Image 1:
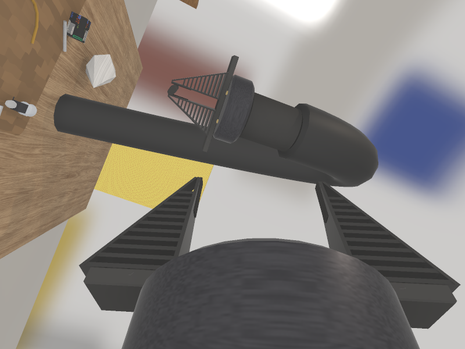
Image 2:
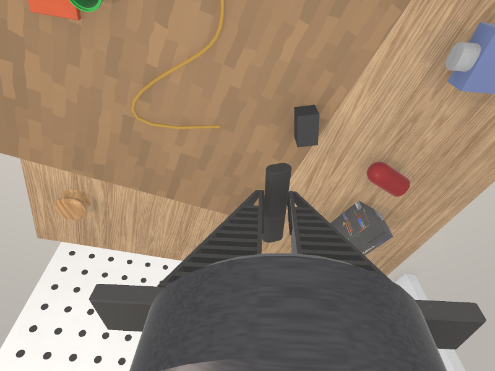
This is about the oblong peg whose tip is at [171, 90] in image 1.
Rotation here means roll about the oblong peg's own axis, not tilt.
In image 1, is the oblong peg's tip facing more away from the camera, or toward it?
toward

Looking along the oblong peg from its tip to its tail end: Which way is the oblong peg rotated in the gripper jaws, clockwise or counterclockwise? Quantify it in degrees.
clockwise, 19 degrees

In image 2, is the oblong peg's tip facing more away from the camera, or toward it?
away
